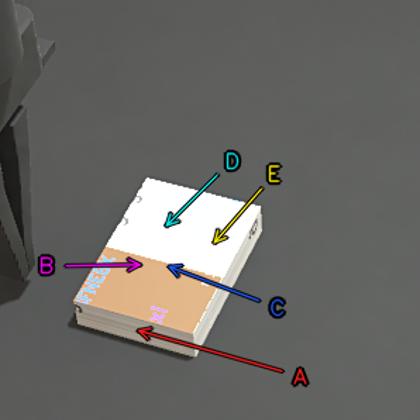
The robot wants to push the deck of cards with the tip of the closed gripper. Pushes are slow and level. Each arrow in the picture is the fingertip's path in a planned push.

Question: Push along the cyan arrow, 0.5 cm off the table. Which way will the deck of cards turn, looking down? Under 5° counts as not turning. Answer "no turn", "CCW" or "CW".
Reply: CCW
